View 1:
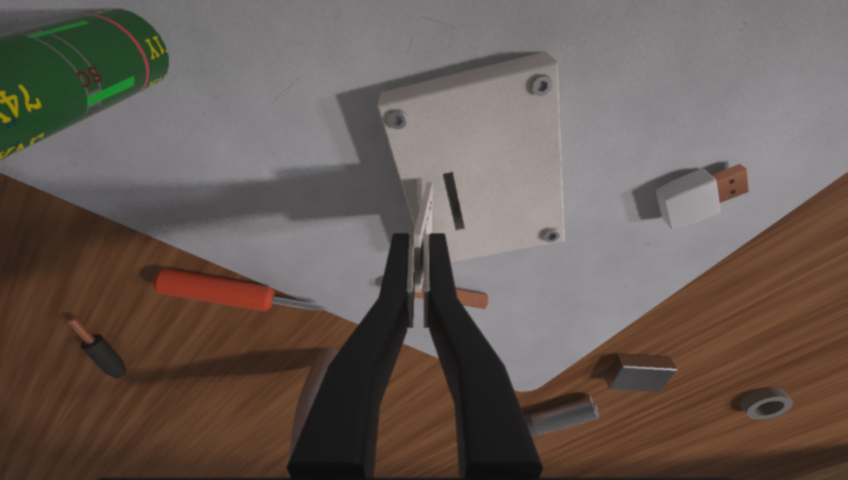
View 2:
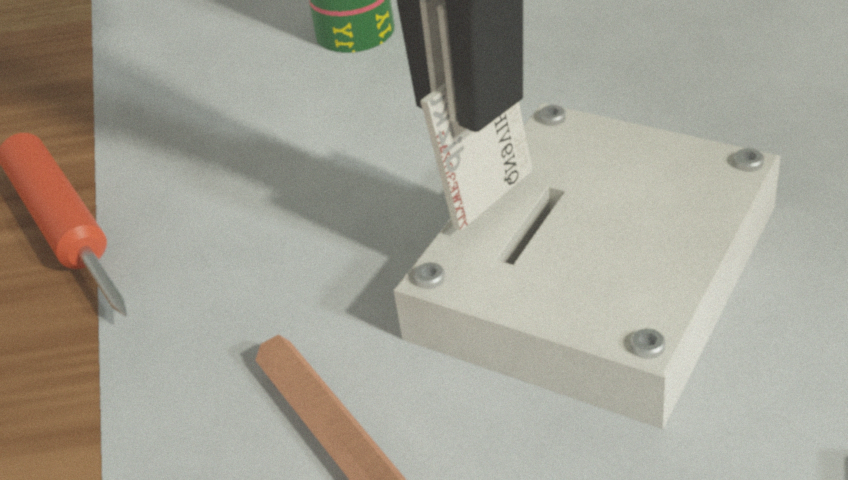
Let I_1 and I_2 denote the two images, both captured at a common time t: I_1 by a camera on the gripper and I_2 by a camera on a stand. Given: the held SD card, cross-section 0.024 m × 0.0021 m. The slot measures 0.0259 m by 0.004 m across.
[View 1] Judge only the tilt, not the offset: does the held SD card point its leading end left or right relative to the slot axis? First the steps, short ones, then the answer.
Leading end at (429, 209)
30 mm back along its center line: (418, 261)
If it were straight, that would be at (430, 260)
The difference has a component of 12.6 px left
At about 3.14 px/mm, that's 12.6 / 3.14 = 4.0 mm
Its tail end leans asin(4.0 / 30) = 8° that way, so its leading end points right
=> Right
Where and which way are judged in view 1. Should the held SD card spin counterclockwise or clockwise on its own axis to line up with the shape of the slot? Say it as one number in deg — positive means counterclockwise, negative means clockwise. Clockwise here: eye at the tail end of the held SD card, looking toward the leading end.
13
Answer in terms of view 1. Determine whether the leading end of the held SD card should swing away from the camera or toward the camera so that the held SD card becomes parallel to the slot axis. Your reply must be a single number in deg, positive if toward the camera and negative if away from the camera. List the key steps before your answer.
Leading end at (429, 209)
30 mm back along its center line: (418, 261)
If it were straight, that would be at (430, 260)
The difference has a component of 0.9 px away from the camera
At about 2.43 px/mm, that's 0.9 / 2.43 = 0.4 mm
Its tail end leans asin(0.4 / 30) = 1° that way, so its leading end points toward the camera
=> -1
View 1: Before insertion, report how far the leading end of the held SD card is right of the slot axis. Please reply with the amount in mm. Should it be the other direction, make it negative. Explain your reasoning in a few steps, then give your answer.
Leading end at (429, 209), slot at (453, 202)
Gap along the axis ≈ 3.1 mm
Pushed straight in, it lands at (429, 205)
Its miss has a component of 24.5 px left
Scale that way ≈ 2.61 px/mm
Offset = 24.5 / 2.61 = 9.4 mm
=> -9.4
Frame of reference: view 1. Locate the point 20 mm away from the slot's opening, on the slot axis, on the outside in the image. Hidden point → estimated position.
(457, 233)
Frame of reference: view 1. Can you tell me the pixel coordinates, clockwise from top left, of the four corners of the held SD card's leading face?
(426, 181), (432, 181), (431, 235), (426, 234)
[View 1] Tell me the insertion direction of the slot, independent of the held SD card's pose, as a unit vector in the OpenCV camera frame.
[0.00, -0.60, 0.80]
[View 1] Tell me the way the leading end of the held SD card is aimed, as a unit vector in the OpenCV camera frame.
[0.13, -0.61, 0.78]
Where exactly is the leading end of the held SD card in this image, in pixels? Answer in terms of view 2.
(494, 199)
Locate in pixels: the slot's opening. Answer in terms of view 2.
(531, 223)
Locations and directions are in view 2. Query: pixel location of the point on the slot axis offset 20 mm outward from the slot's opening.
(526, 149)
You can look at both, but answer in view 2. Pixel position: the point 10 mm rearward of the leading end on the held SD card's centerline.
(485, 161)
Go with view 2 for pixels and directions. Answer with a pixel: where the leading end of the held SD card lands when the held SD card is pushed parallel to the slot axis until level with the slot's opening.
(495, 210)
